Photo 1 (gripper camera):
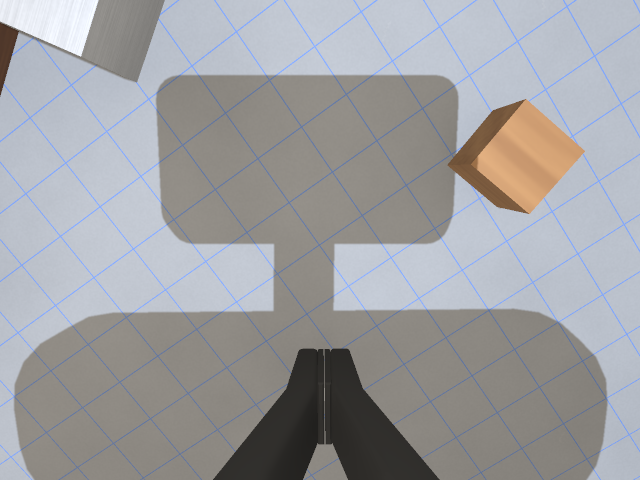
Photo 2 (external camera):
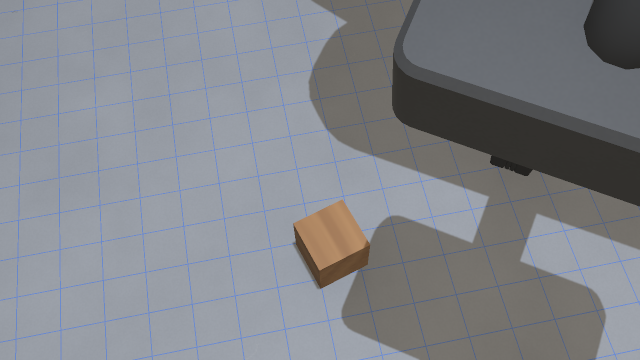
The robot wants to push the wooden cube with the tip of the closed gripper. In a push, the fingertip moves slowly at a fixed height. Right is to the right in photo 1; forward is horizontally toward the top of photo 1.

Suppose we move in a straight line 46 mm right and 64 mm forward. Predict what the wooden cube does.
It slides, and turns clockwise by about 25° (seen from above).

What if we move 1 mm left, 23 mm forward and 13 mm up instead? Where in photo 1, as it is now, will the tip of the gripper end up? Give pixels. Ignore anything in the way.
(320, 321)

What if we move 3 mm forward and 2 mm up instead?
(324, 369)

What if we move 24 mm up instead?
(324, 421)
